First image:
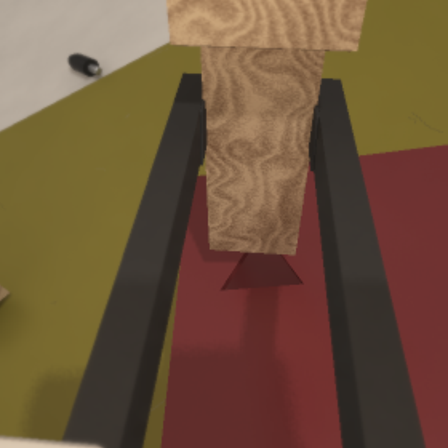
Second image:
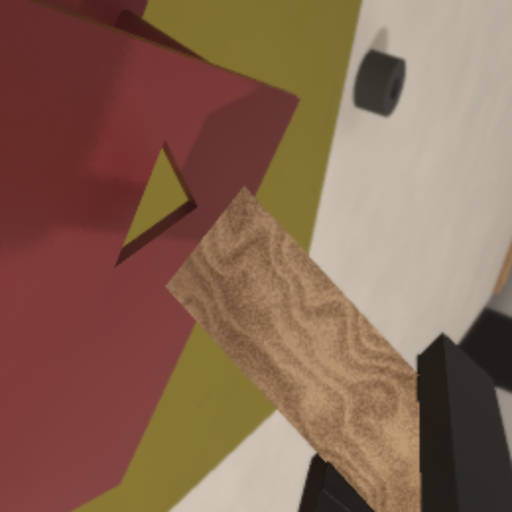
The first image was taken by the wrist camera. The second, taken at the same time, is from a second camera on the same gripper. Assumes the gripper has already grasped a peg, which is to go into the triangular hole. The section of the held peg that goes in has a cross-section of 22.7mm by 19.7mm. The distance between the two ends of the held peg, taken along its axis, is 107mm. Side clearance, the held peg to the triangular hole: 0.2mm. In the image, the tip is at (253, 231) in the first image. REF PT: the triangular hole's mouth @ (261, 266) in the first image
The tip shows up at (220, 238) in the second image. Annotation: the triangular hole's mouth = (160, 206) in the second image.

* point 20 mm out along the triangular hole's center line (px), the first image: (246, 224)
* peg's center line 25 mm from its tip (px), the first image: (256, 173)
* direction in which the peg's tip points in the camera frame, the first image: [0.04, 0.67, 0.74]
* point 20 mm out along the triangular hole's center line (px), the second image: (252, 268)
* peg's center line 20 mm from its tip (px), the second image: (297, 321)
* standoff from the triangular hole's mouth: 10.8 mm
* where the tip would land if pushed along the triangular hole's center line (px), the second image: (172, 206)
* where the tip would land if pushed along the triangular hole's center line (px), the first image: (260, 253)
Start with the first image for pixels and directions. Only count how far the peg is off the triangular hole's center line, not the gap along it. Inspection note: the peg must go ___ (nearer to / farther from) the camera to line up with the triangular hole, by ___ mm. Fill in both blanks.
Nearer to, 4.0 mm
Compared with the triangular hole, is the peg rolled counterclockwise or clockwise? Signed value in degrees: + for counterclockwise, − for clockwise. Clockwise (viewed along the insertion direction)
-2
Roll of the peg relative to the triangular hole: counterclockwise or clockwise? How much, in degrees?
2° clockwise
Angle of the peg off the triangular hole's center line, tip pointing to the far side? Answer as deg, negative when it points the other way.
5
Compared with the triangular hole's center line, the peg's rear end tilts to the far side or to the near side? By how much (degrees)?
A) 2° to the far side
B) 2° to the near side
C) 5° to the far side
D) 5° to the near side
D
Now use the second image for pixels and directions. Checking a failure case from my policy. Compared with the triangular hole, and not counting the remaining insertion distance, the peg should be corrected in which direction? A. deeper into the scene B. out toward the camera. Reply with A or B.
B
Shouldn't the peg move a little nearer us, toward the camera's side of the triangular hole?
Yes
